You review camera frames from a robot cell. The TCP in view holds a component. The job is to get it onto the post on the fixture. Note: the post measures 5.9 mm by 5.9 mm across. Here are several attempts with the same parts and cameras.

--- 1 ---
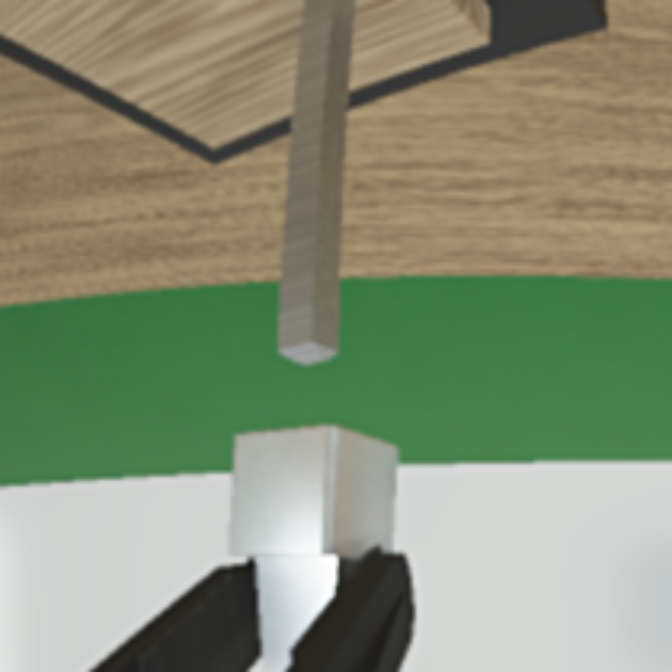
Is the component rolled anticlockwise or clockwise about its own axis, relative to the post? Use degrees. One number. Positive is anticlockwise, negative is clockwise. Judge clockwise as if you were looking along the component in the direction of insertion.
-4

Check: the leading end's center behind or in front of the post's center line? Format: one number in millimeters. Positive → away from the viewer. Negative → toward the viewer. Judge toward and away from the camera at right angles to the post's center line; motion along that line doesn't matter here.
-4.2

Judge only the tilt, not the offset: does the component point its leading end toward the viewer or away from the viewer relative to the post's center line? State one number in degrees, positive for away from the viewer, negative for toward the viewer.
-3
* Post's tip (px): (307, 358)

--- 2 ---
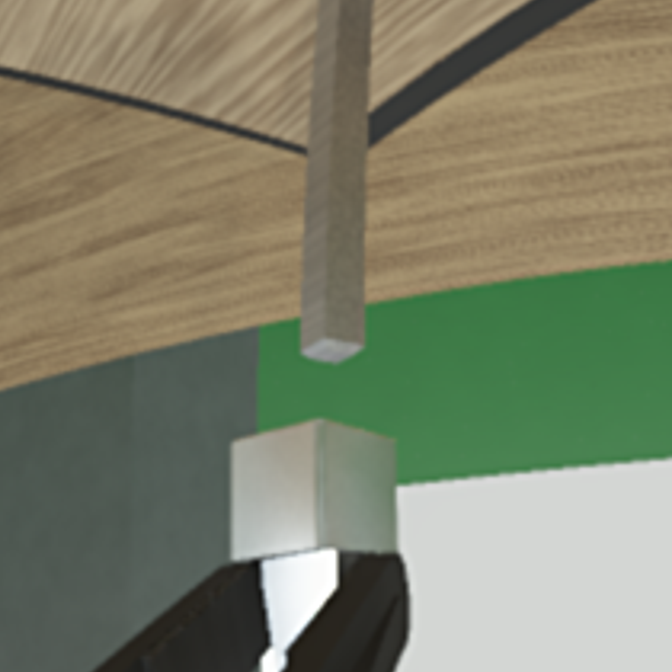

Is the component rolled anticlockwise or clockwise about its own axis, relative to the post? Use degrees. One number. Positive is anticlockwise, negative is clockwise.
-17

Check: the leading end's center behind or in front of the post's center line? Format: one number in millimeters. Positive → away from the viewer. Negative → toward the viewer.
7.4

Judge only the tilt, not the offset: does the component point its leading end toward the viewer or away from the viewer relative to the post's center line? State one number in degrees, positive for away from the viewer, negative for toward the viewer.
0
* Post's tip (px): (332, 356)

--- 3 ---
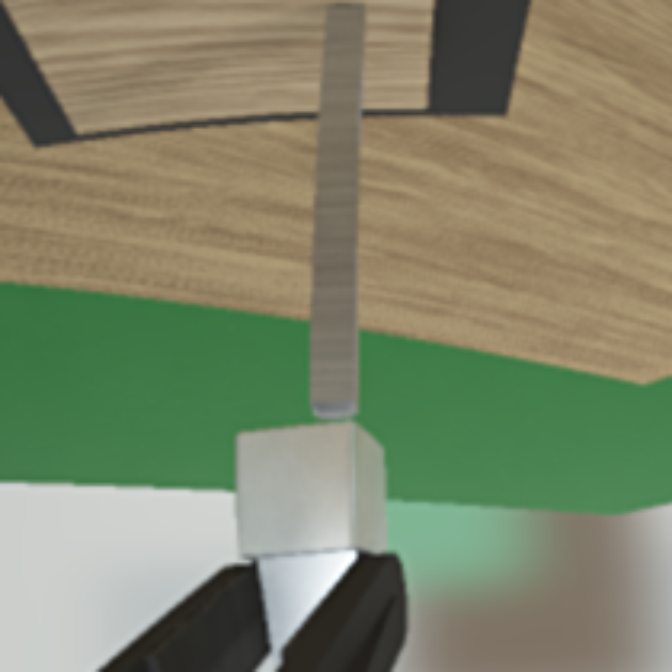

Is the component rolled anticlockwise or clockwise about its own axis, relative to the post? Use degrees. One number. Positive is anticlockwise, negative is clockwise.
12

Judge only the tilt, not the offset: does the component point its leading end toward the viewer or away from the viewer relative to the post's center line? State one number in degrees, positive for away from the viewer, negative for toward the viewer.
0
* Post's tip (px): (334, 414)

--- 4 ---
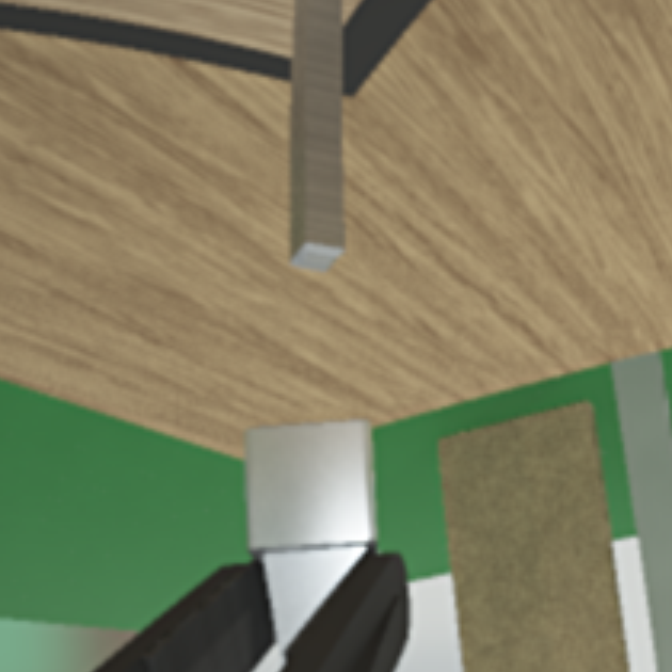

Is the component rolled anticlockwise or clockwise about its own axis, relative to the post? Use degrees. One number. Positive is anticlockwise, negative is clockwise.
27

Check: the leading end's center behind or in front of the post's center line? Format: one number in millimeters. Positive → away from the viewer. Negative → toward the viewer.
5.1

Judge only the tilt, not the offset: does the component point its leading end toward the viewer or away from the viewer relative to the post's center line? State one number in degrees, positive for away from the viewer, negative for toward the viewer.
-1
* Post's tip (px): (317, 263)

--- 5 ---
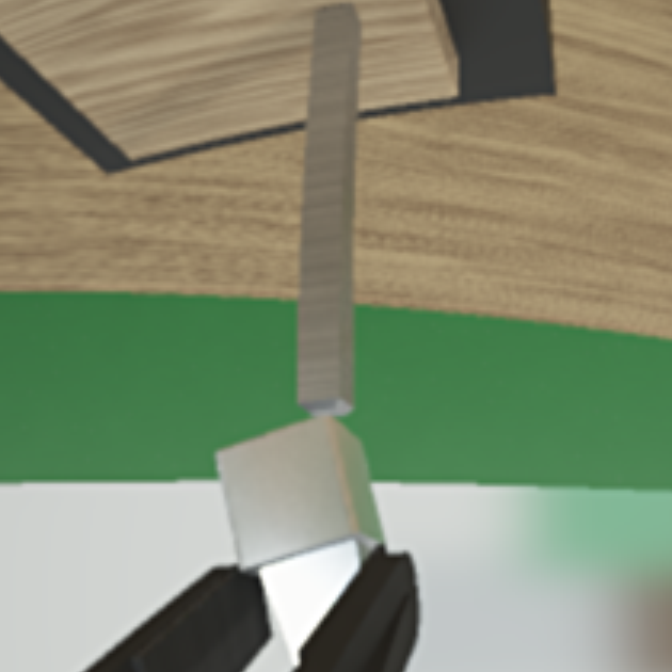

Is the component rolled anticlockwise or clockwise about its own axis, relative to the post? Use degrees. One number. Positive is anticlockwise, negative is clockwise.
-2

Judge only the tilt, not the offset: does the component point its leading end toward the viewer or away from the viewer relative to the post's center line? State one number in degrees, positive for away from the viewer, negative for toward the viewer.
5
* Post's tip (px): (325, 413)

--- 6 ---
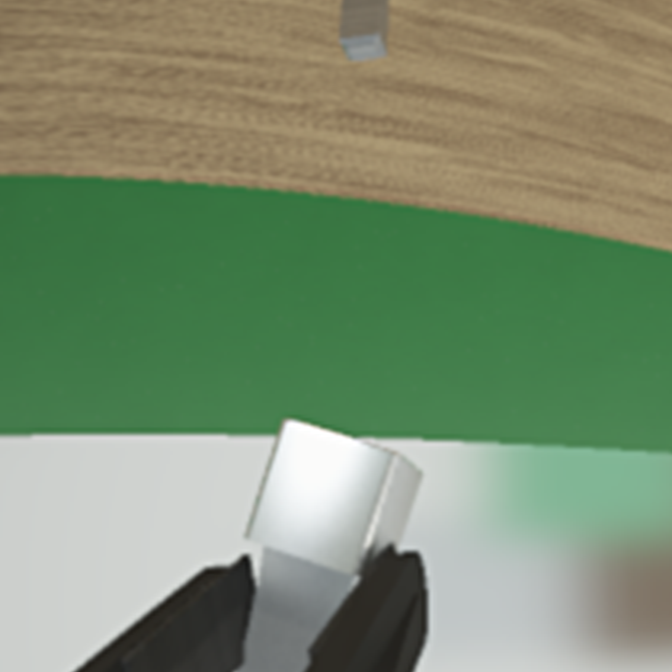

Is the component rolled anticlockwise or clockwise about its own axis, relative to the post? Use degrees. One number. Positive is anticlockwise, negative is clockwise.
0

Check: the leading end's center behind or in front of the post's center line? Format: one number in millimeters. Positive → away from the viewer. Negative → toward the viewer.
0.1

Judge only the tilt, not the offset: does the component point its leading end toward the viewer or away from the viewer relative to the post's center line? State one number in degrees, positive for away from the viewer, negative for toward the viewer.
-5
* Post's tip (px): (362, 52)

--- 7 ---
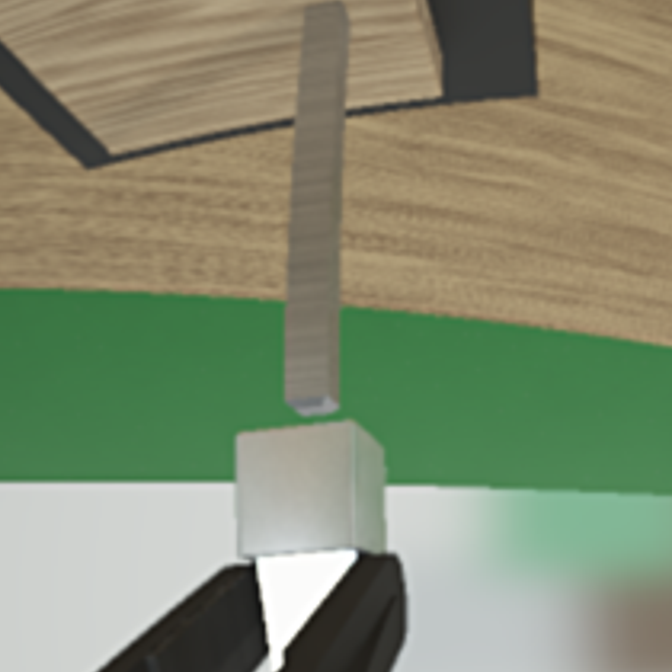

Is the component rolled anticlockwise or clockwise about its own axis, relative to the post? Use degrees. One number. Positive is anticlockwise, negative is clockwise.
0

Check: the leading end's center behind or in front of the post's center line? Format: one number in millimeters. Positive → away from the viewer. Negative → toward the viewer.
0.0

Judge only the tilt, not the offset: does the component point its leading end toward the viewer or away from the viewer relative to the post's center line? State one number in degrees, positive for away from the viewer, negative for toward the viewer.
0
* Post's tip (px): (312, 410)

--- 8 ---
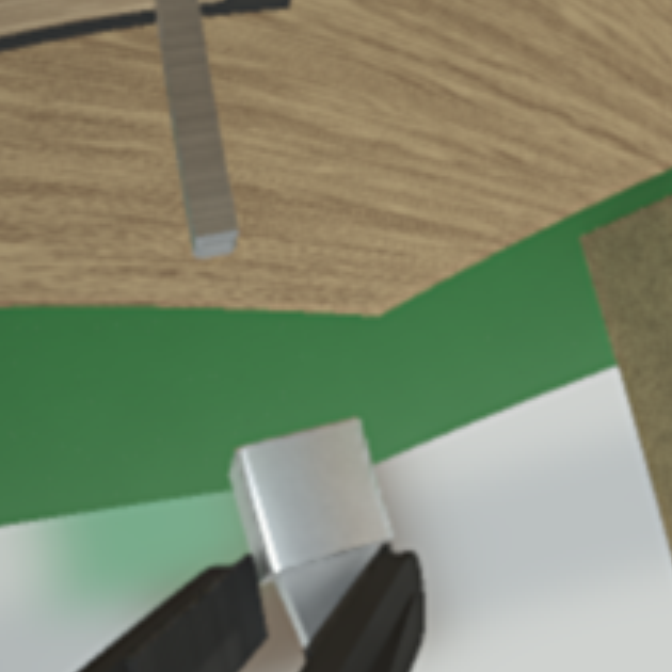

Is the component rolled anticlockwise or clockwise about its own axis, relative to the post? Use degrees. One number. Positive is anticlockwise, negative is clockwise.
1

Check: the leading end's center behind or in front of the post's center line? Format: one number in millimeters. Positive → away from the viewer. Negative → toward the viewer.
0.7

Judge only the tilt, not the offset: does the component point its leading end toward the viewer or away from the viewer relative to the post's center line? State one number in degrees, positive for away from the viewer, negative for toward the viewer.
0
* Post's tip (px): (217, 249)
